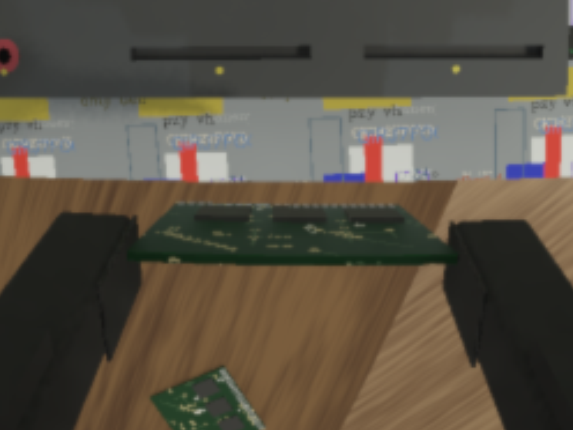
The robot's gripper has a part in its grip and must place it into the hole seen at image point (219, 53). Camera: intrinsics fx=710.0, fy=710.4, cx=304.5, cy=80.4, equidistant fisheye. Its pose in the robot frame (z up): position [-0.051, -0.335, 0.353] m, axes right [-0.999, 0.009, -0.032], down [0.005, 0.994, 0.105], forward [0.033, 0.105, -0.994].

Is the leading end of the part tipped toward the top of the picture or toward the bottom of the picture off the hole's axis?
down

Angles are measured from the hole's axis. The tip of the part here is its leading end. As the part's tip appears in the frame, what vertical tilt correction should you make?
Tip tilted up

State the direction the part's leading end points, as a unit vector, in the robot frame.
[0.07, 0.13, -0.99]

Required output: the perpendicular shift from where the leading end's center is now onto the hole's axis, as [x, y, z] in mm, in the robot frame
[20.6, -30.0, 0.0]

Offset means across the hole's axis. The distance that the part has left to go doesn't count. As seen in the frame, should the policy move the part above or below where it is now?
Above

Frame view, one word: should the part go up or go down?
up

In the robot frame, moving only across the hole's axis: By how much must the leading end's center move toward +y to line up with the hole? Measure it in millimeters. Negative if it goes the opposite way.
-30

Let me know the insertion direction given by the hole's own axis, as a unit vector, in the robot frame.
[0.00, 0.00, -1.00]

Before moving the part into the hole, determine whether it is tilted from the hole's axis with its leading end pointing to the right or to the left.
left
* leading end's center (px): (287, 207)
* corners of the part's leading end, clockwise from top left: (178, 201), (396, 204), (396, 211), (178, 209)
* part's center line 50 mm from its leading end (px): (293, 259)
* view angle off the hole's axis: 10°
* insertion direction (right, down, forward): [0.03, -0.11, 0.99]
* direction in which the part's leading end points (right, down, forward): [-0.04, 0.03, 1.00]

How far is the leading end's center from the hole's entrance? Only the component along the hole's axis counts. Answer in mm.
Unclear from nearly end-on: about 30 to 50 mm. A look from the side would settle it.
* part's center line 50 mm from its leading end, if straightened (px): (268, 303)
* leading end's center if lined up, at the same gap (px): (187, 67)
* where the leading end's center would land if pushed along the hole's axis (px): (296, 162)
